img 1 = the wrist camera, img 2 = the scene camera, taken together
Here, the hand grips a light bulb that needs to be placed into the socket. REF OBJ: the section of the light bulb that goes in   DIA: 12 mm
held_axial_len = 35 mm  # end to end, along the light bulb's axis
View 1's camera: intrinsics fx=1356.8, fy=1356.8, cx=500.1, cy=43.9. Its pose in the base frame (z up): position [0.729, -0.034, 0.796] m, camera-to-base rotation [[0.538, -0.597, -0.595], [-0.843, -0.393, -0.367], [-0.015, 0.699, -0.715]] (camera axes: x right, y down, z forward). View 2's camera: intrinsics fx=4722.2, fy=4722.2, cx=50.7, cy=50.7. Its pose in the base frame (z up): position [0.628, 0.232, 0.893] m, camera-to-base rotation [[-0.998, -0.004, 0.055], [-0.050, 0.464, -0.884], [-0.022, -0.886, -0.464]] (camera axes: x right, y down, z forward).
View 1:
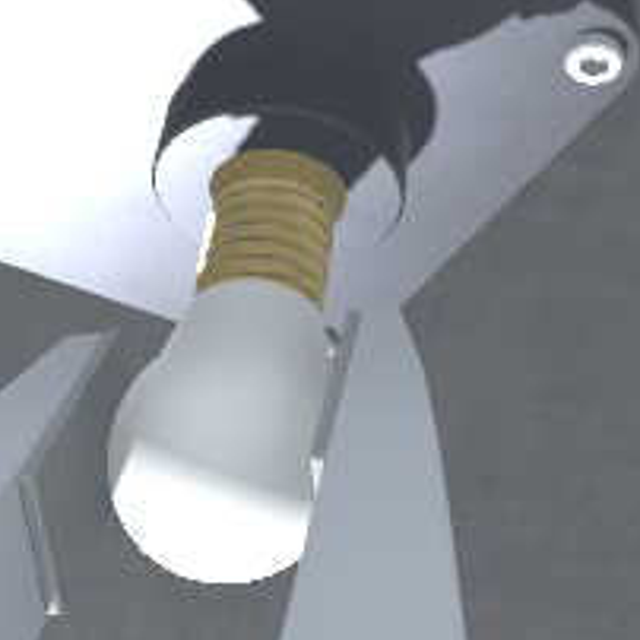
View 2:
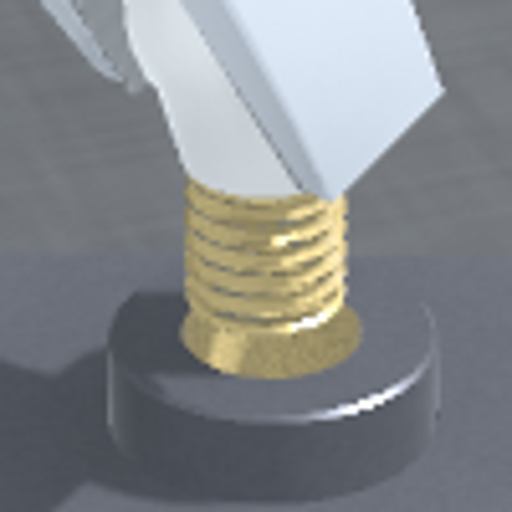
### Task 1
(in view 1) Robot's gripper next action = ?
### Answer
Shift the light bulb 1 mm further from the camera. Then push it straight in.
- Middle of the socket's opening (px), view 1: x=278, y=194
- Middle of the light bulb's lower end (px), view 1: x=273, y=213
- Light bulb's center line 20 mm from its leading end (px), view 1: x=242, y=399
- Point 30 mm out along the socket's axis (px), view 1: x=230, y=481
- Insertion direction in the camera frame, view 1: [0.01, -0.70, 0.71]
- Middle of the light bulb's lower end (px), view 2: x=265, y=300
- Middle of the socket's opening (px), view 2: x=272, y=330
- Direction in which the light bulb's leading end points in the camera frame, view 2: [0.03, 0.89, 0.46]
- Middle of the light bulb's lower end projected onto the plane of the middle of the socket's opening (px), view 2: x=265, y=333
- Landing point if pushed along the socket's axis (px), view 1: x=277, y=190
